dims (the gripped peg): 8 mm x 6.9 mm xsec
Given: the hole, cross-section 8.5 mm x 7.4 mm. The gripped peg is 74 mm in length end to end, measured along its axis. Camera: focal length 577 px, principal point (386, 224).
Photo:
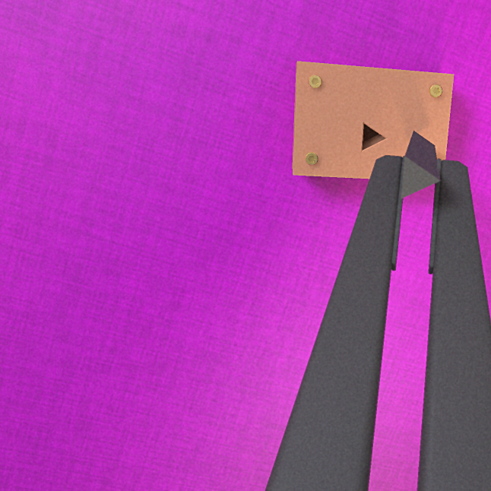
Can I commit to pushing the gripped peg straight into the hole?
Not yet. Swing the gripped peg's back end 13° to the right, pivoting on its leading end. Shift the gripped peg 14 mm to the left and 2 mm toward the top of the picture. Then push it straight in.
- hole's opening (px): (370, 137)
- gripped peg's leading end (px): (419, 144)
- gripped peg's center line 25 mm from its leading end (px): (418, 152)
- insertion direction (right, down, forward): [-0.17, -0.24, 0.96]

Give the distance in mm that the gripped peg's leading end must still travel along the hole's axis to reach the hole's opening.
Unclear from nearly end-on: about 0 to 19 mm. A side view would settle it.
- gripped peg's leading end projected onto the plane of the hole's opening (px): (415, 141)
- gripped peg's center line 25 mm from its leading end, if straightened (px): (440, 154)
